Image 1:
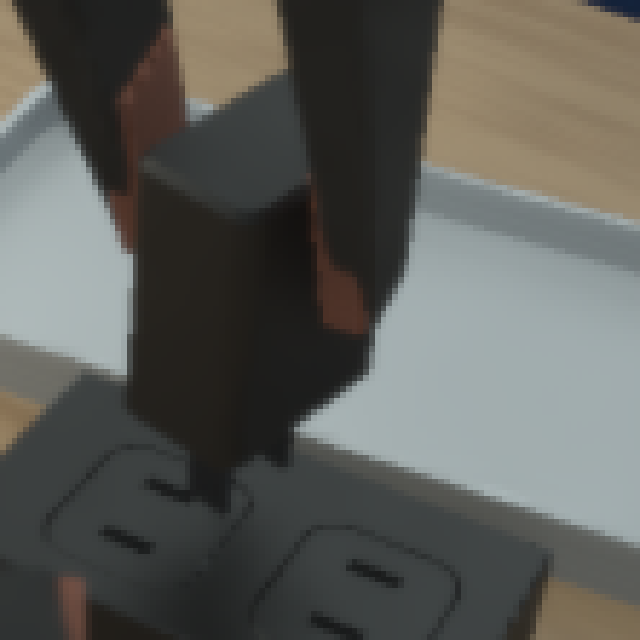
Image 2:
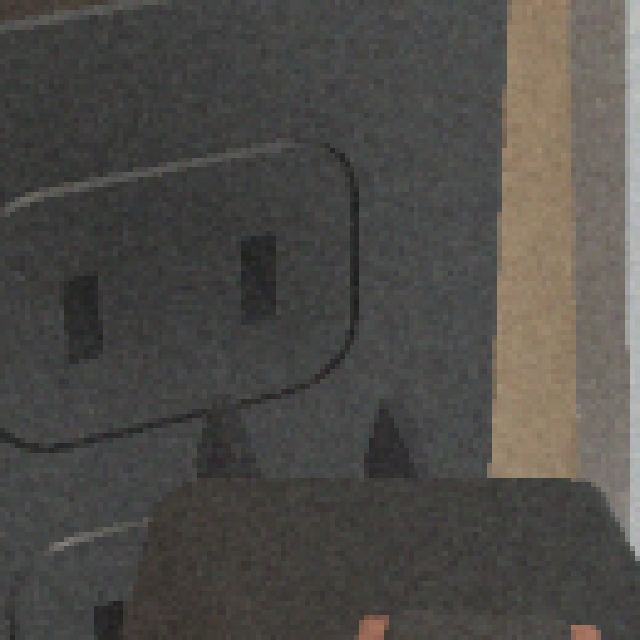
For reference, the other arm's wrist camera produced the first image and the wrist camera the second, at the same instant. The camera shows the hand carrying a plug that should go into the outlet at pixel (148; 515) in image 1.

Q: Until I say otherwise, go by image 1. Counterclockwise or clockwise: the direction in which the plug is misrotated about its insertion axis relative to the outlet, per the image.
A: clockwise
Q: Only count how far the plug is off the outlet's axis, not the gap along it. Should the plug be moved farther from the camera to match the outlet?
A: No
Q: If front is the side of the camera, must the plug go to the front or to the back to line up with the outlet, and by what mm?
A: To the front, 3 mm.
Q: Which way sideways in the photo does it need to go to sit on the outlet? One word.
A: left
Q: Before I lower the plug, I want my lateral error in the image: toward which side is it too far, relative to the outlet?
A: The right.
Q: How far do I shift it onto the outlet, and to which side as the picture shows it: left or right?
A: 11 mm to the left
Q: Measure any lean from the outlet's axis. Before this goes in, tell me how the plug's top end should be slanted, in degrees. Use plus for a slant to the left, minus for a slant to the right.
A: -1.6°
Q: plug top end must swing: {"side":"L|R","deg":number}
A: {"side":"R","deg":1.6}
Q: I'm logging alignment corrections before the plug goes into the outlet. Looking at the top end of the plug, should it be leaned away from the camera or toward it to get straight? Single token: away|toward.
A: away
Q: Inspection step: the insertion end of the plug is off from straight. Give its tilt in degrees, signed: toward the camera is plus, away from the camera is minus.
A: -5.4°
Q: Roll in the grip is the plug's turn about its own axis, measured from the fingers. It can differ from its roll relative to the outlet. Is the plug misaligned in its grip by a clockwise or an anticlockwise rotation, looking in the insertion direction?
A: Clockwise
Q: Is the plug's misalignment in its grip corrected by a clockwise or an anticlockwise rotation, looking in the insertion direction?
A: Anticlockwise
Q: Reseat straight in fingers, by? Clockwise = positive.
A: -14.2°
